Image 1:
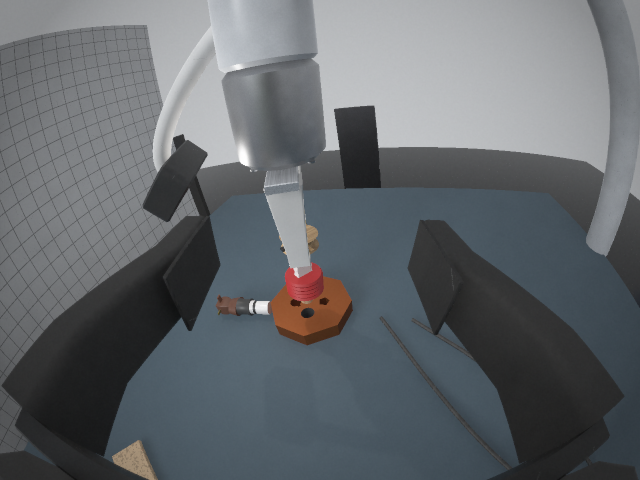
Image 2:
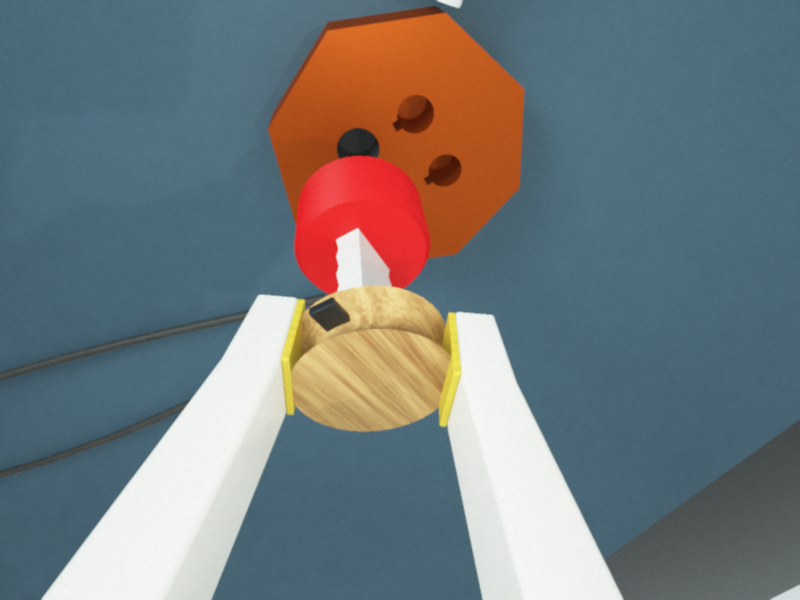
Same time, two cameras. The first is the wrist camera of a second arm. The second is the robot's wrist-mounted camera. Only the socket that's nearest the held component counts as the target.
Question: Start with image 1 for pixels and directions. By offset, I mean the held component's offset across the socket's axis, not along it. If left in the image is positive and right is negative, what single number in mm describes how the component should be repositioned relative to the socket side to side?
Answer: +3.4 mm
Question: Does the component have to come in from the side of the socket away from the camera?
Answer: No
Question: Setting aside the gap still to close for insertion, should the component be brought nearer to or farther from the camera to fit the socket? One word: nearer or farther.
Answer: farther
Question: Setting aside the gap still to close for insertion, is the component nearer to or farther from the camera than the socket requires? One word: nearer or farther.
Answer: nearer
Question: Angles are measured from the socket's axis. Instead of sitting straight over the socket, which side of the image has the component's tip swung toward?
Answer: Left
